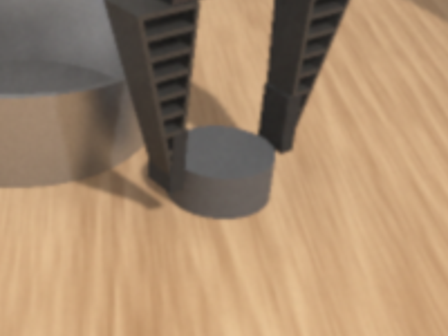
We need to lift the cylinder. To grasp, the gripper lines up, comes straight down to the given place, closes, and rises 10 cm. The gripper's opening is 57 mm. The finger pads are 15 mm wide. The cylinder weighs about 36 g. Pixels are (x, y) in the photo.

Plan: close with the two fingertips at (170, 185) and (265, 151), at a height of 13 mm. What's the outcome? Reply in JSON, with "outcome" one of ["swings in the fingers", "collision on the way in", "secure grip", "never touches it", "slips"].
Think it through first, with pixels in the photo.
Way in: clear.
The fingers overlap it by 9 mm from their tips.
Width at the pads: 48 mm
Once gripped, the pads press on it head-on.
Weight: about 36 g
Center of mass: (219, 171), 0 mm horizontally from the middle of where it's gripped
The pads can hold that.
Answer: {"outcome": "secure grip"}
